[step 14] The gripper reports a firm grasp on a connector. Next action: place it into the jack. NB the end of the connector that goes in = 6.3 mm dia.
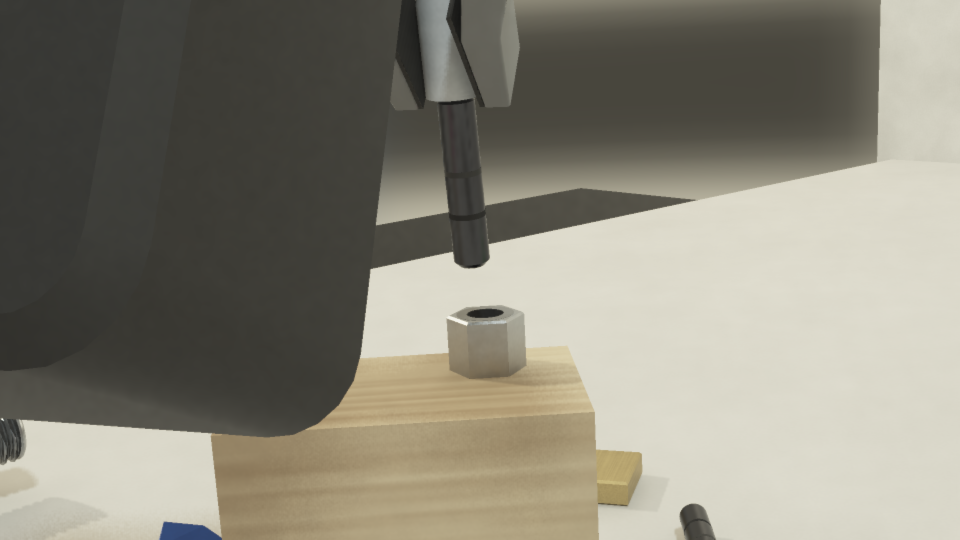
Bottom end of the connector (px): (472, 264)
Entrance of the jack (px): (485, 313)
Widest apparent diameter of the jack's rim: 37 px
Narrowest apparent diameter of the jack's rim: 9 px
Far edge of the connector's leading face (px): (472, 260)
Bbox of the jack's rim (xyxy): [466, 308, 503, 318]
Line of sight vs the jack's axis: 76°
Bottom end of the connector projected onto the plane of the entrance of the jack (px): (475, 321)
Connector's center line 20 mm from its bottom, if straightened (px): (466, 150)
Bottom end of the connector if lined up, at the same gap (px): (482, 257)

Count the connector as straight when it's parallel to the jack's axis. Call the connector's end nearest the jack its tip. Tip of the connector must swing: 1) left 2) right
1

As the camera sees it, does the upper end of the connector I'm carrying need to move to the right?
Yes

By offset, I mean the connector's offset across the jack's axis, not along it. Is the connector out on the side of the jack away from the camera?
No

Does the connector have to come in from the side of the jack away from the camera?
No

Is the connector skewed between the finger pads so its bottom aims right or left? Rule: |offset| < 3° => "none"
none

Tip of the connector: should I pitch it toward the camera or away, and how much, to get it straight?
Toward, 8°
